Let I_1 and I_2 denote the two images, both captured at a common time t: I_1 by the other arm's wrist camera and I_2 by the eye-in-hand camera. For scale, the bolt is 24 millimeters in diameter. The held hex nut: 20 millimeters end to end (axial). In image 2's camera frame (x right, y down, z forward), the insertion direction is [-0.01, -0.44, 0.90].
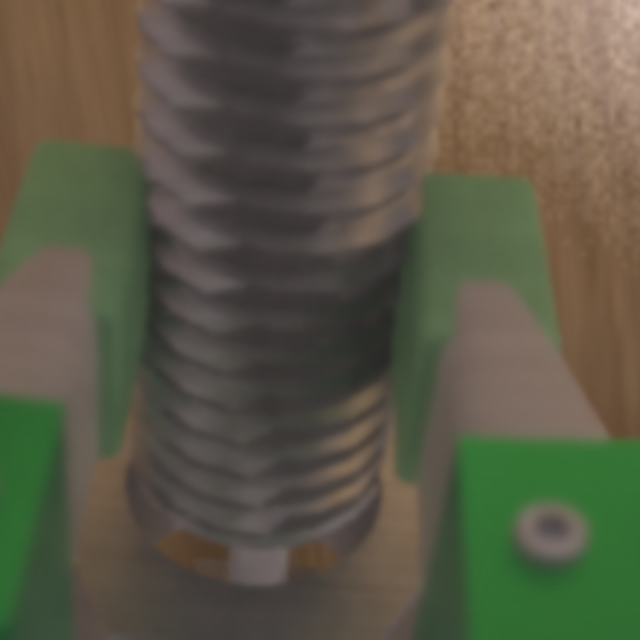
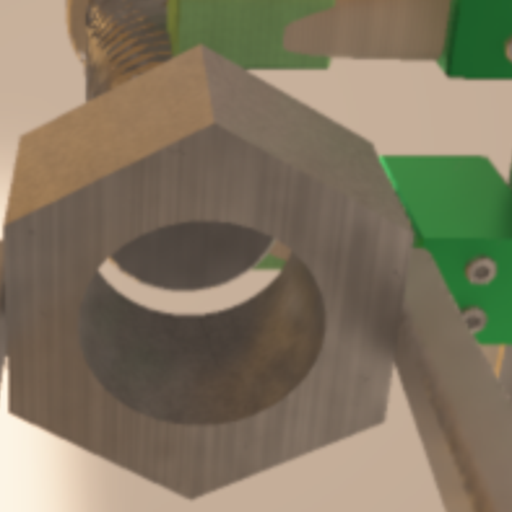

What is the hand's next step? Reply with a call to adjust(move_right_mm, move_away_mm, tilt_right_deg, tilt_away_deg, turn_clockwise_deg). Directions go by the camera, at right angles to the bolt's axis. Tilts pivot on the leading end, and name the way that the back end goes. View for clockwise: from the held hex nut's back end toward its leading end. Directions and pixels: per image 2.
adjust(0.0, 0.0, 2, 0, 0)
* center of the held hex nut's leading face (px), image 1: (254, 483)
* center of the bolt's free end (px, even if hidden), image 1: (257, 460)
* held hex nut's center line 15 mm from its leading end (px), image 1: (246, 573)
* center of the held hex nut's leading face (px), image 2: (190, 226)
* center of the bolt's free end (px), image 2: (187, 212)
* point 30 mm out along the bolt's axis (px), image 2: (215, 366)
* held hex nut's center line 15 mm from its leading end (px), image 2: (198, 298)
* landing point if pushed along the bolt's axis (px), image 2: (188, 212)
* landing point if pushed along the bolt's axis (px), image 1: (256, 460)
